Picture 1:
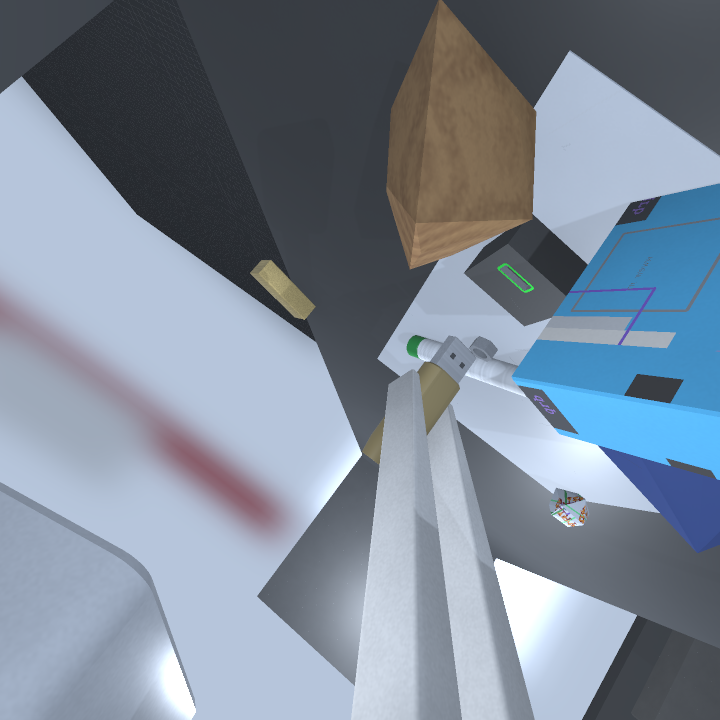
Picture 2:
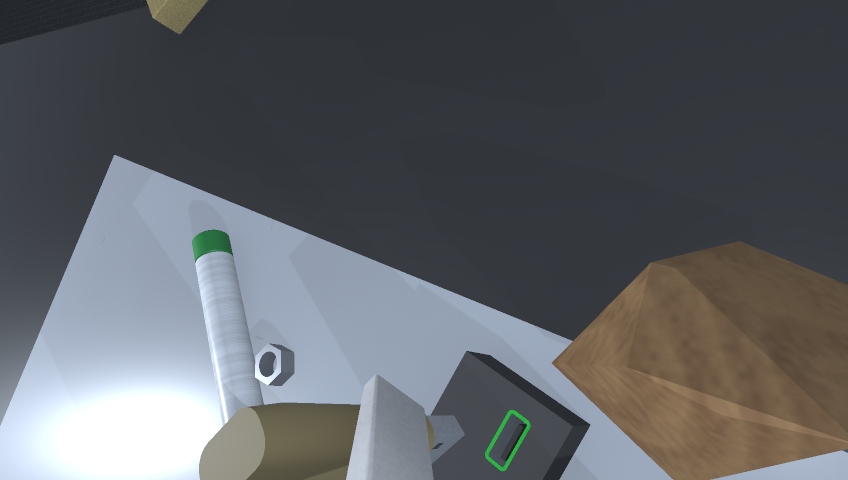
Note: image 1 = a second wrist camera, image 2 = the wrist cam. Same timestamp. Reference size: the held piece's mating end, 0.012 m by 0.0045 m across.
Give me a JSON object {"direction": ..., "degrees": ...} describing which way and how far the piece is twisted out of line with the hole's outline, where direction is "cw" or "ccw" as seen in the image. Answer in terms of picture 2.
{"direction": "cw", "degrees": 19.7}
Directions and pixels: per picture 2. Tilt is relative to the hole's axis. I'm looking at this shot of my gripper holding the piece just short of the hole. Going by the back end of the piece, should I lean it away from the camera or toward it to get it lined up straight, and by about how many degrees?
Toward the camera, 3.7°
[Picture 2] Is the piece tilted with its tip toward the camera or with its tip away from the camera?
It's tilted 3.7° with its tip toward the camera.
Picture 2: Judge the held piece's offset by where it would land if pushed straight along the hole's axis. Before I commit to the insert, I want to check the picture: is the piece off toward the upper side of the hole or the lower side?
It's off toward the upper side in the picture.
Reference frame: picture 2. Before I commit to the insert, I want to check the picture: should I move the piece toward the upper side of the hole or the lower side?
Move it toward the lower side in the picture.
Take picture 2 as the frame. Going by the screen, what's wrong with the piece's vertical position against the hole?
It's high
